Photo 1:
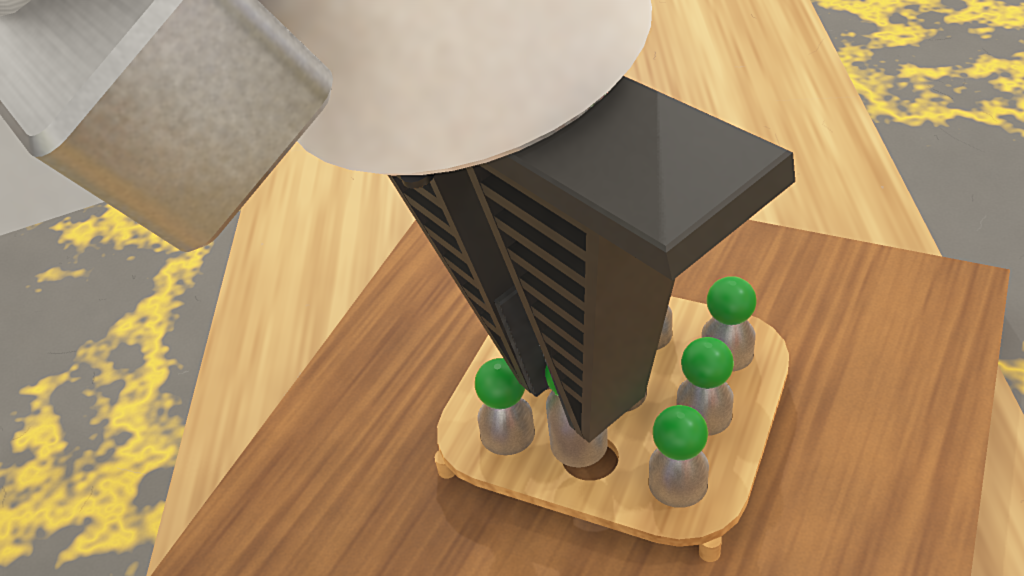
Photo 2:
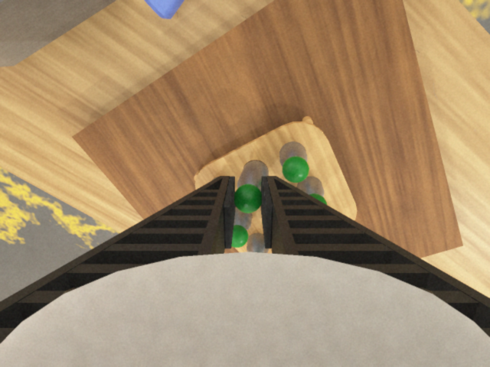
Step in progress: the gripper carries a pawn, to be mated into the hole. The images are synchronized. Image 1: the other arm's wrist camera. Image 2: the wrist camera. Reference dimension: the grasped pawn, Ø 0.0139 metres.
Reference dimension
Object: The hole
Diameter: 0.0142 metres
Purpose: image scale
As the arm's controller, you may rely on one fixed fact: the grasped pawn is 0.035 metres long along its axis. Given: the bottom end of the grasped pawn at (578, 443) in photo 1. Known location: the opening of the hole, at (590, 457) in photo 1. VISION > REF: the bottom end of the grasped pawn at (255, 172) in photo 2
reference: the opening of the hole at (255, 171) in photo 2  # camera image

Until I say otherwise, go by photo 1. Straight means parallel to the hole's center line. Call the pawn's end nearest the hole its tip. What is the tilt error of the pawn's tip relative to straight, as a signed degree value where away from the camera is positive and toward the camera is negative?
+4°

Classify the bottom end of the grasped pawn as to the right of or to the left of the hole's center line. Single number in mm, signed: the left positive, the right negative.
2.5

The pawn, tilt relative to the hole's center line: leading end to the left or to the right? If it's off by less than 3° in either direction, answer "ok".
ok

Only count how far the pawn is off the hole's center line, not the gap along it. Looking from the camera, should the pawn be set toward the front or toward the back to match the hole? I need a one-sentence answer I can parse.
It should be set toward the back.
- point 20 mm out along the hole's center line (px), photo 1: (586, 405)
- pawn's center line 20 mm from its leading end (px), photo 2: (250, 189)
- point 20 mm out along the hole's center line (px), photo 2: (253, 189)
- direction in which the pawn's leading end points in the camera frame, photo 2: [0.14, -0.43, 0.89]
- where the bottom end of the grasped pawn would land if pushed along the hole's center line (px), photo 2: (256, 167)
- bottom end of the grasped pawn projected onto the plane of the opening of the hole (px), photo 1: (580, 461)

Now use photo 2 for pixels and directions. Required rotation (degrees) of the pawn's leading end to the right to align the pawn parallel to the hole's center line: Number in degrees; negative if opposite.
-4
